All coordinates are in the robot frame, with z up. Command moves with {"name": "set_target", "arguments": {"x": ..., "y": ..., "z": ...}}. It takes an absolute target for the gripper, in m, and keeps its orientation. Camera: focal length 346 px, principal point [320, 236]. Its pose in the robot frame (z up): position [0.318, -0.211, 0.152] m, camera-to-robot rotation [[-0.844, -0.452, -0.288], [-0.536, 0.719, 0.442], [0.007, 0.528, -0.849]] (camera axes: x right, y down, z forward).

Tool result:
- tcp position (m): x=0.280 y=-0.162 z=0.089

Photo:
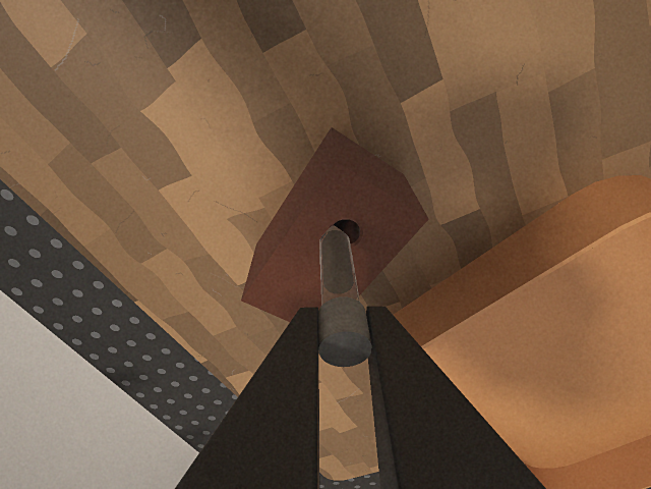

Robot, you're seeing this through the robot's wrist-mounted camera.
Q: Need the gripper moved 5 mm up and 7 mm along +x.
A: {"name": "set_target", "arguments": {"x": 0.287, "y": -0.162, "z": 0.094}}
